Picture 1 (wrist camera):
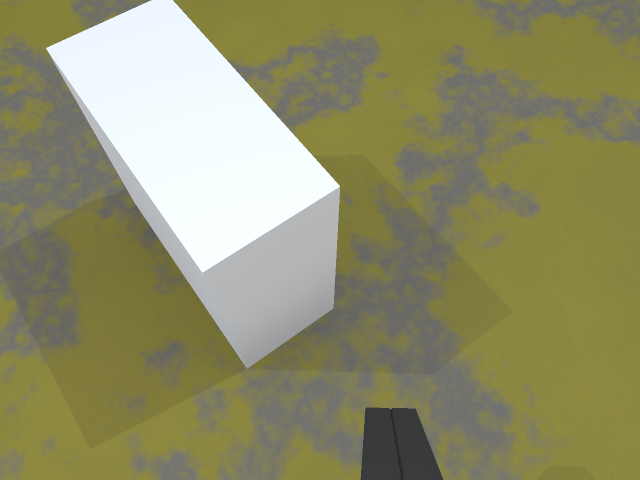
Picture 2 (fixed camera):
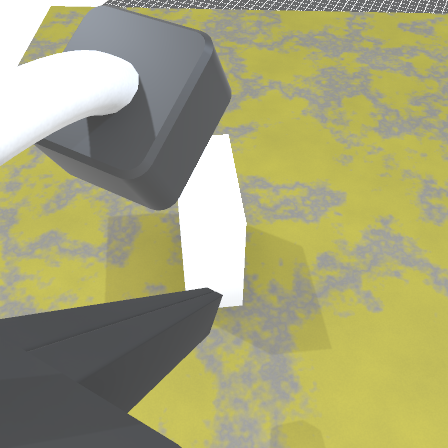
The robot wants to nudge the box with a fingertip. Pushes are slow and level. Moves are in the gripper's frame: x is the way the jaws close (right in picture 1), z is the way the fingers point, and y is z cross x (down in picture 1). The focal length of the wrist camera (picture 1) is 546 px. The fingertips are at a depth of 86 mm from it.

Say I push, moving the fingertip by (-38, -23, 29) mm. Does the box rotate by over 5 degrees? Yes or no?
Yes
